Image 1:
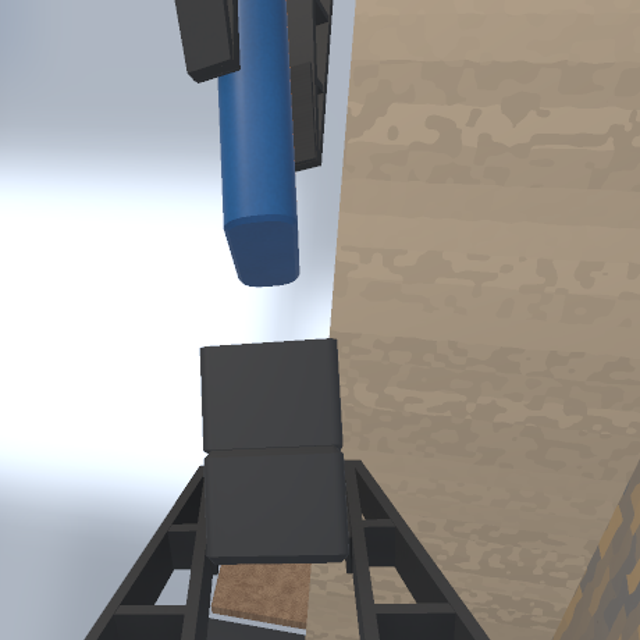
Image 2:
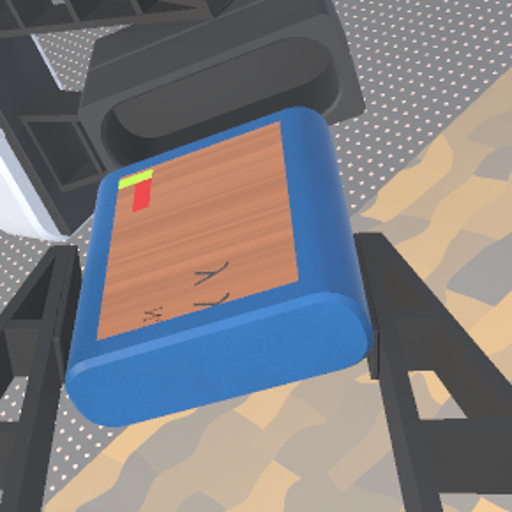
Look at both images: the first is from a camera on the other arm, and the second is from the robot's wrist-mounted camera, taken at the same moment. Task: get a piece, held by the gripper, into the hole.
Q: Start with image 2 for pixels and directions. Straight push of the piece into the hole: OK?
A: Yes. It's lined up and straight, so slide it straight in.

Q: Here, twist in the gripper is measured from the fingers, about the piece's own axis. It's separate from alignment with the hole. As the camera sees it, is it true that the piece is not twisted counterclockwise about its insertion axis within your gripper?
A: No

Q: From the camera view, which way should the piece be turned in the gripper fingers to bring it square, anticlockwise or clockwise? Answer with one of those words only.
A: clockwise

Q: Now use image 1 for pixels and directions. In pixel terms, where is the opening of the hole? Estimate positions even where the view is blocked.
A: (273,370)

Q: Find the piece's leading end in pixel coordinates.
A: (265,258)

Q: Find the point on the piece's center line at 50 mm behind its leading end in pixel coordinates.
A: (255,48)

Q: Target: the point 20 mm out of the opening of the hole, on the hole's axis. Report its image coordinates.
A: (269,282)

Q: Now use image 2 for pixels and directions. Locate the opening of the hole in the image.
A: (217,111)

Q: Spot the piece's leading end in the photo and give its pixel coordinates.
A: (212,168)

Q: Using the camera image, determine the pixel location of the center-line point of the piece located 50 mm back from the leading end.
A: (212,325)

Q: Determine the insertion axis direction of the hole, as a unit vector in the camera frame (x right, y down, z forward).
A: [0.16, -0.51, 0.85]

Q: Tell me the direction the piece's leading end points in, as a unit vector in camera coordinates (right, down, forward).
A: [0.16, -0.51, 0.85]

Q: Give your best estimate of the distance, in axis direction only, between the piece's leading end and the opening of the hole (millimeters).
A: 25.2 mm

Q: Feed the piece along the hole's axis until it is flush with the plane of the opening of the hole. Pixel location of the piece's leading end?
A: (211,110)

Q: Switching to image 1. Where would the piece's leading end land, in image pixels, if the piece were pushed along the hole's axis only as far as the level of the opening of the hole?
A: (270,369)

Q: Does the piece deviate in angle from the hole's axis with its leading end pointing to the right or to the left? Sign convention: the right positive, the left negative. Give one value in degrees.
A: 0
